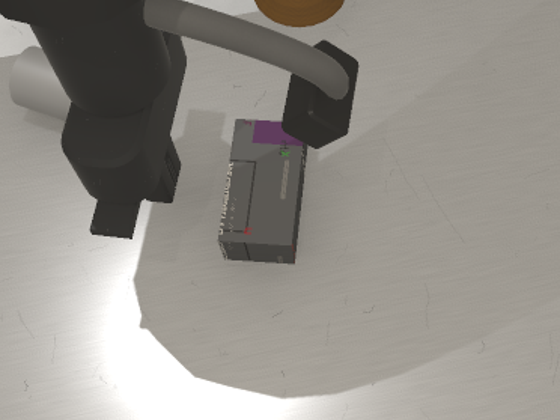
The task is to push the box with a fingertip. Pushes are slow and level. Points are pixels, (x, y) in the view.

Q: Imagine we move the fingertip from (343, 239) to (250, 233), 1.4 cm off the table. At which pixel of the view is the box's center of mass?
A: (265, 190)

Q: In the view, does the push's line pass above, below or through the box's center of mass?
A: Below it

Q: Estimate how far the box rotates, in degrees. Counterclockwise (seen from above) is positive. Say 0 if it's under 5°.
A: -38
